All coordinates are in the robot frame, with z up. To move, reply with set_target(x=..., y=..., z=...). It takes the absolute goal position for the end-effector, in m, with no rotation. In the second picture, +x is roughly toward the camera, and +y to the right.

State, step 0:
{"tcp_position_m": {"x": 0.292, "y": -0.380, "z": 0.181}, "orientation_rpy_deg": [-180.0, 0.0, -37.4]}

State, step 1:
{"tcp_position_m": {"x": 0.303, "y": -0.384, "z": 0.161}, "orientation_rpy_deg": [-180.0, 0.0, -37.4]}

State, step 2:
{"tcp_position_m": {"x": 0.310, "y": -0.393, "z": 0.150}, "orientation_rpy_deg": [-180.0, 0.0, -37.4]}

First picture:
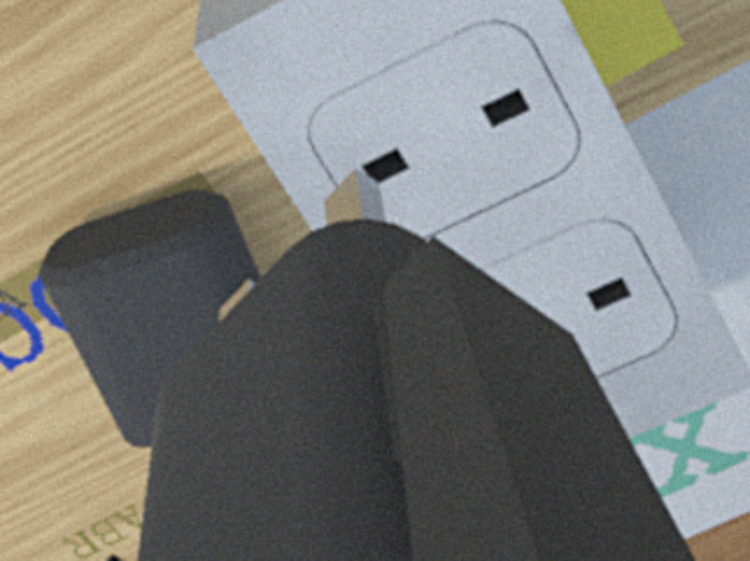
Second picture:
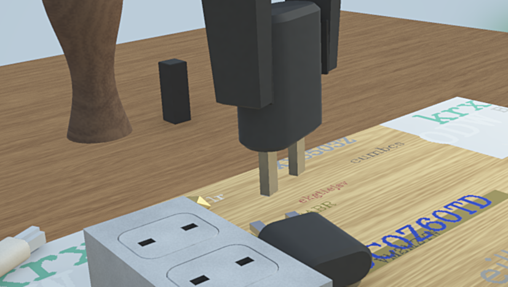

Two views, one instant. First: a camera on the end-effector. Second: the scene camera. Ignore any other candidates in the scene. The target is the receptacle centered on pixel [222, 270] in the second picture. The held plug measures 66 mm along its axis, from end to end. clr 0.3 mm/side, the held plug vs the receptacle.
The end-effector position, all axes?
{"x": 0.310, "y": -0.393, "z": 0.150}
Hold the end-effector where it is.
set_target(x=0.310, y=-0.393, z=0.150)
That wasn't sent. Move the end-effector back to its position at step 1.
set_target(x=0.303, y=-0.384, z=0.161)
